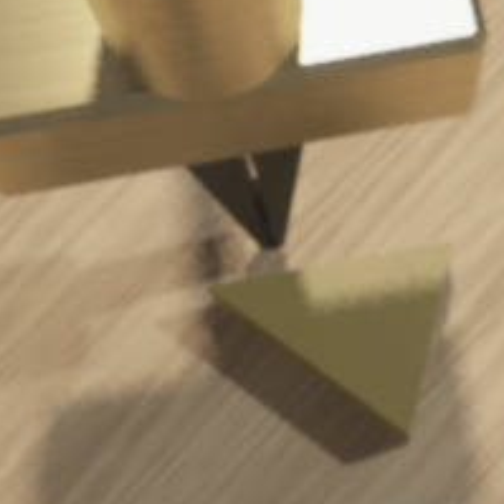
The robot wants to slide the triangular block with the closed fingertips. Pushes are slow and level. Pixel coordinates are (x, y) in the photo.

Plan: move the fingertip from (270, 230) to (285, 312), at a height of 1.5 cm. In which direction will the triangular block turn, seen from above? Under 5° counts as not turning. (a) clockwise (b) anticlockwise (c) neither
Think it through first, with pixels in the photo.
In the photo, it goes mostly down.
The center of mass is at (356, 327).
The push's line passes left of the center of mass.
Pushing down, left of the center of mass, turns it counterclockwise.
Answer: b
